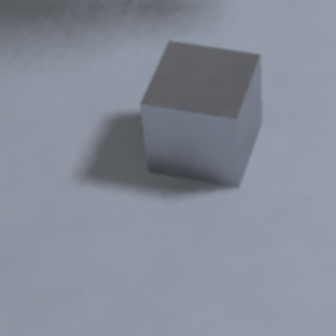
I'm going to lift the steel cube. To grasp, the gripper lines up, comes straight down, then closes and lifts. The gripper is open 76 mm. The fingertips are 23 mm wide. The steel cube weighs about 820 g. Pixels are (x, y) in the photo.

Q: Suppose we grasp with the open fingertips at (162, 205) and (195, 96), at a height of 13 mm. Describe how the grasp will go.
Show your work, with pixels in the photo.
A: Way in: a finger hits the steel cube at (170, 45).
Answer: A finger hits the steel cube on the way in.
